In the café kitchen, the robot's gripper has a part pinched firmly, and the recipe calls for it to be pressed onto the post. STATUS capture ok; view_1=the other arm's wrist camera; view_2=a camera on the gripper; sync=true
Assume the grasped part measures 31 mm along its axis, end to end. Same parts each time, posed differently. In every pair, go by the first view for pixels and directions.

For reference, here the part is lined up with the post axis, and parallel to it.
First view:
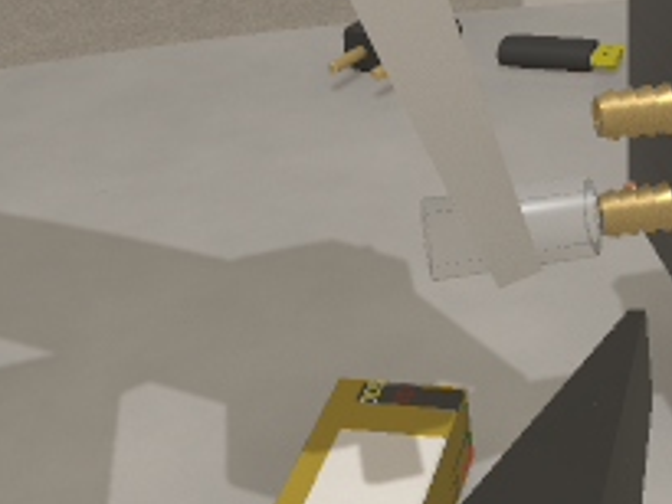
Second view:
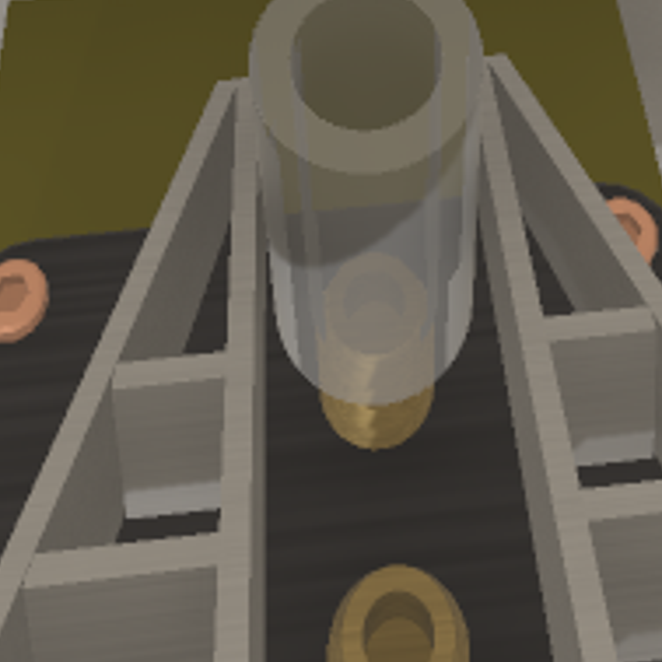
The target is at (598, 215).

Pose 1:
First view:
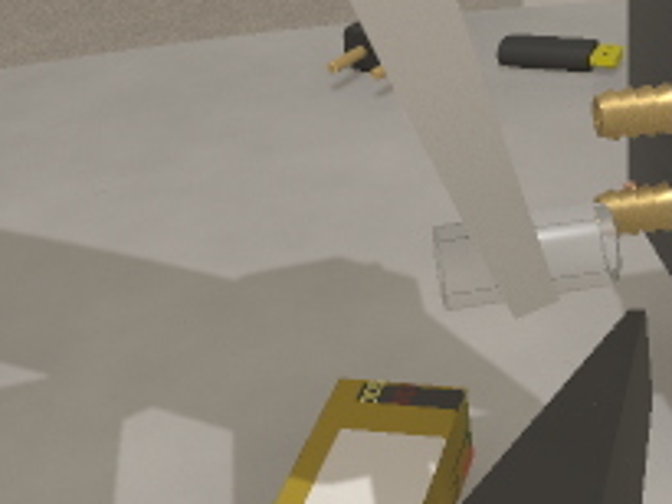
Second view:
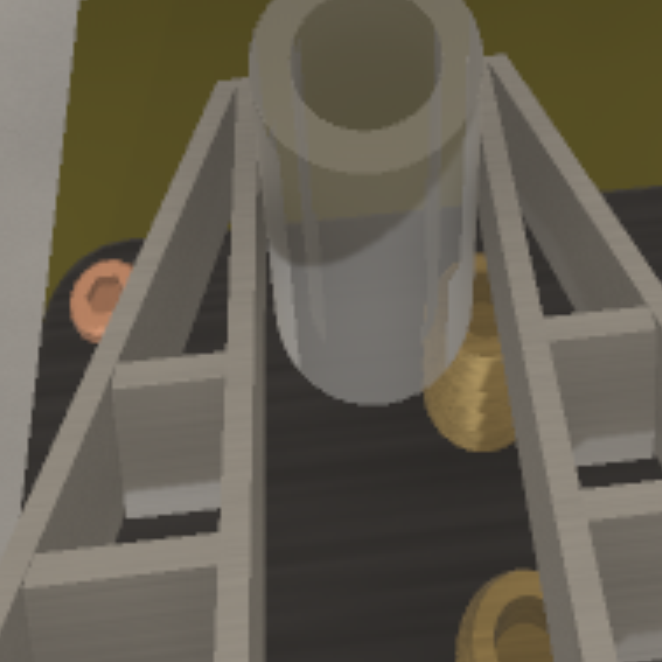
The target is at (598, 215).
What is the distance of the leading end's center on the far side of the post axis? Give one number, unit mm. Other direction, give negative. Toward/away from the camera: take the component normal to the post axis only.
-6.5

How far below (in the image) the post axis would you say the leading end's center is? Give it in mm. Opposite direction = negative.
5.3

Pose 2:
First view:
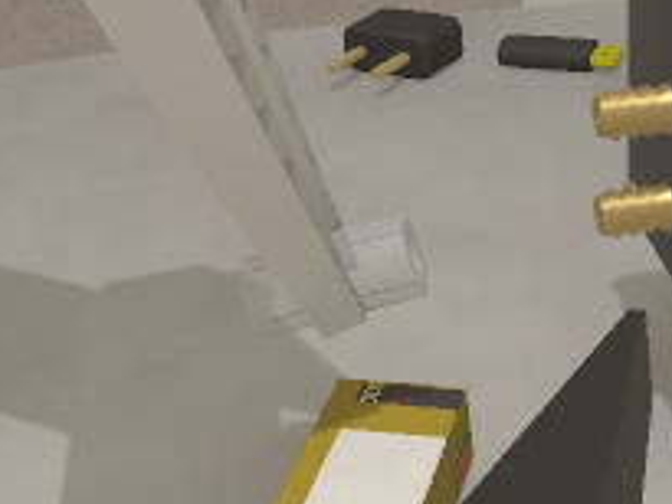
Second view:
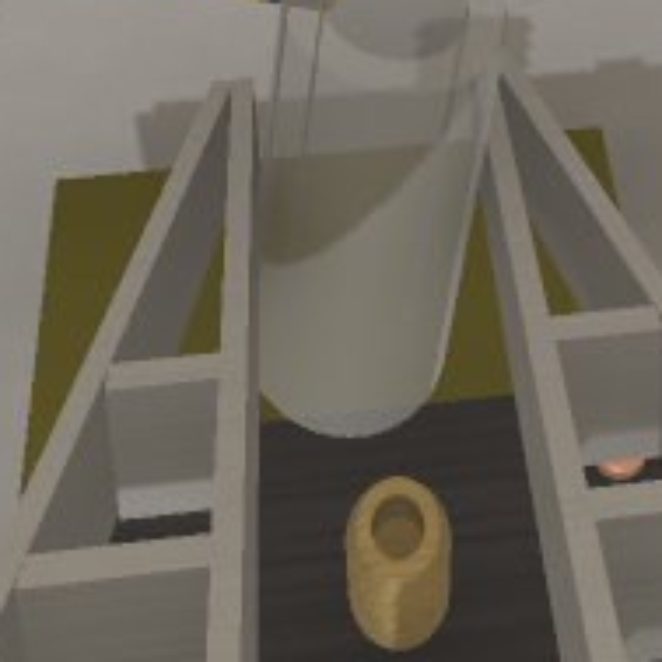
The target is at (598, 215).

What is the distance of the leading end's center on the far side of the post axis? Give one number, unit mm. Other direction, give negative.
-3.0

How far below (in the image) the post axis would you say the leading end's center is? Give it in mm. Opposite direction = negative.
2.3

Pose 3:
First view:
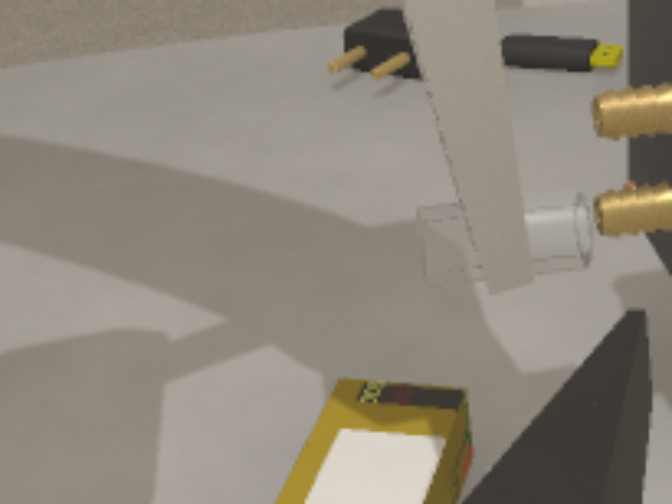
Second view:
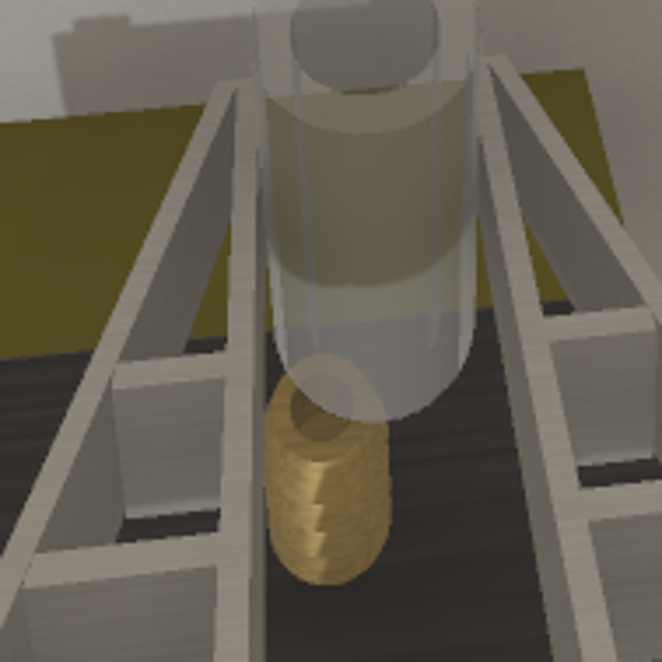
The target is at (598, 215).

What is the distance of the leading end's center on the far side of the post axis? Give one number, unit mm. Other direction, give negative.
6.0

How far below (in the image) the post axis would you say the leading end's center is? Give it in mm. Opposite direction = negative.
2.2

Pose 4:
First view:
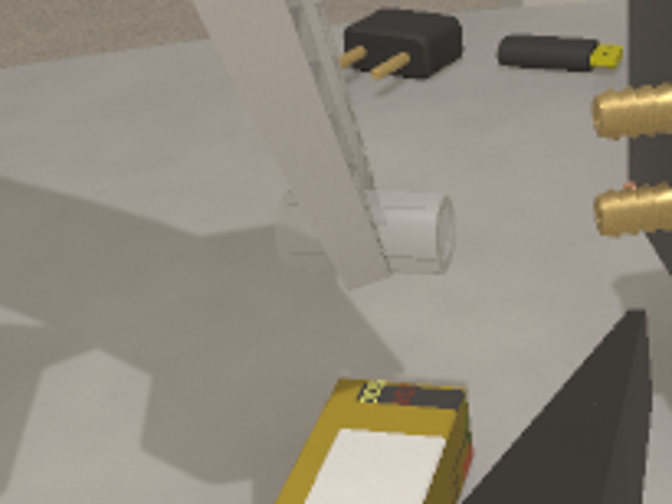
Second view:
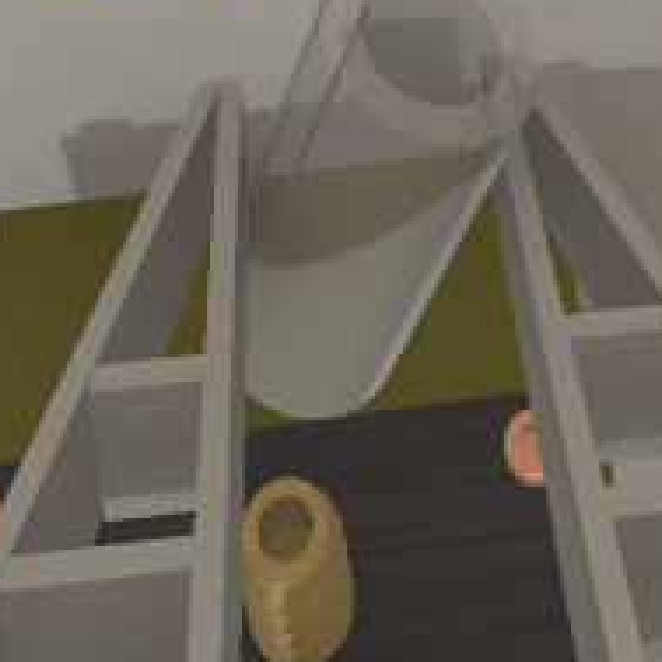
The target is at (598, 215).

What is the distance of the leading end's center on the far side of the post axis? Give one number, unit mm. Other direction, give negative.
4.7

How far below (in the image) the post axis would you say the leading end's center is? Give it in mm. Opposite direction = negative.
-0.6

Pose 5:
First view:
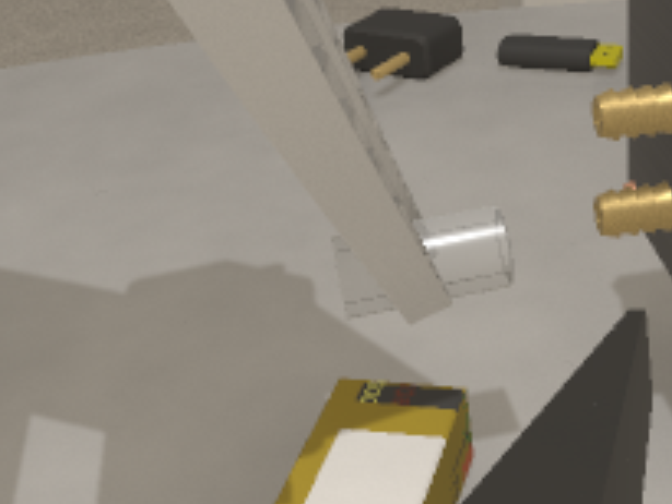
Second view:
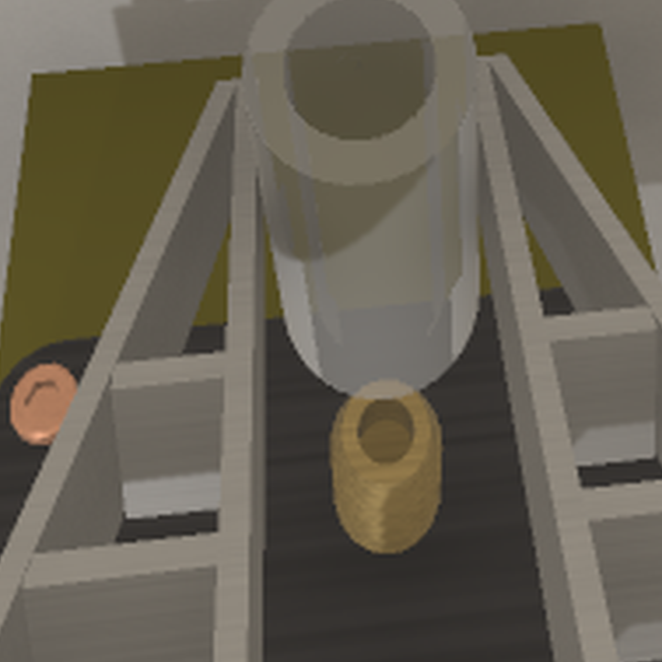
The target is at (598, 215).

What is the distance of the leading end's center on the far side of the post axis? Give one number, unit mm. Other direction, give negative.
1.8

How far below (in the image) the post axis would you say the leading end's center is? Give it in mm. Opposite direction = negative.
3.1
